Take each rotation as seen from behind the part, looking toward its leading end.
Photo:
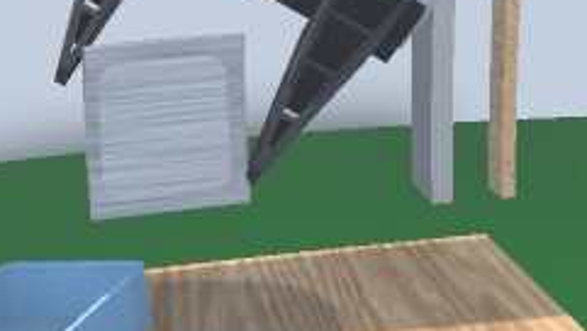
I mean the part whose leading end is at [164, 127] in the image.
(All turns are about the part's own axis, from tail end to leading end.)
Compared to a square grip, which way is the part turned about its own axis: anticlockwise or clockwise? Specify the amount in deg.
clockwise, 31°
